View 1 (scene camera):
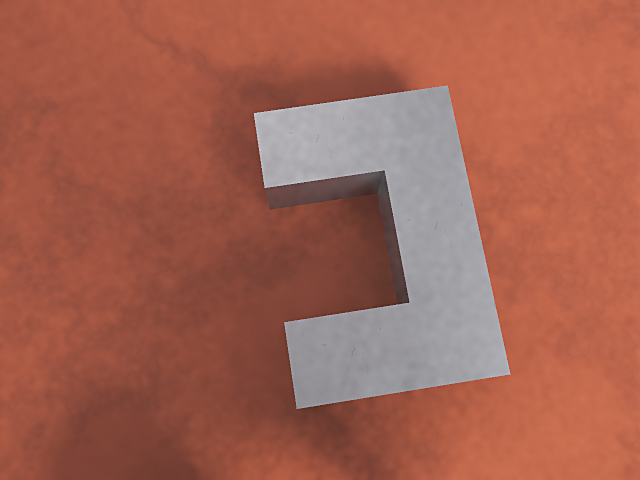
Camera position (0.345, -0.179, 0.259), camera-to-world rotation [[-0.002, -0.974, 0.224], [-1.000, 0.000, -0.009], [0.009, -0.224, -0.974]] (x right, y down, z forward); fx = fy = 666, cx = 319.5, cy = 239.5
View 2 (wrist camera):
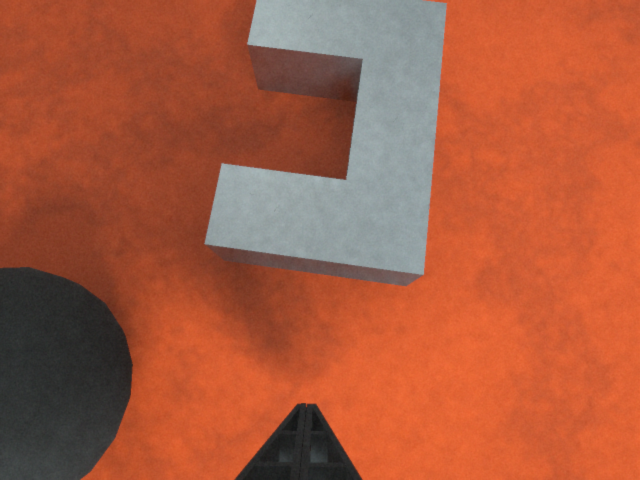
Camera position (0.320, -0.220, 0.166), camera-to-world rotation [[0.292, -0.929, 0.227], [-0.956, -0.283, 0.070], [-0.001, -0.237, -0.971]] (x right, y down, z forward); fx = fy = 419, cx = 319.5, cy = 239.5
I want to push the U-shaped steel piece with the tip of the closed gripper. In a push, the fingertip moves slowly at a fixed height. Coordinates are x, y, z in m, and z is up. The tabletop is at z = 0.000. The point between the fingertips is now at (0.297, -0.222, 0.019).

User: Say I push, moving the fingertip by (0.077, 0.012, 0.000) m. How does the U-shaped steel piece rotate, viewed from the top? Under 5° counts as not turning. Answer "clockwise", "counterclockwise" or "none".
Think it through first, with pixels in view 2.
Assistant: The push goes from (306, 416) to (338, 192).
In view 2, it goes mostly up.
The center of mass is at (347, 135). Projected to the push's height, it's at (348, 129).
The push's line passes through the center of mass.
Pushing up, through the center of mass, slides it with almost no turn.
Answer: none

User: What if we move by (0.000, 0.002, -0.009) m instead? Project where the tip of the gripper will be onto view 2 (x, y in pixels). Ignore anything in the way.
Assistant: (301, 410)

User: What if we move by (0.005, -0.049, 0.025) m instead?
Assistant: (488, 469)

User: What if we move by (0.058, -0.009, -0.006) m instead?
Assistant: (376, 260)
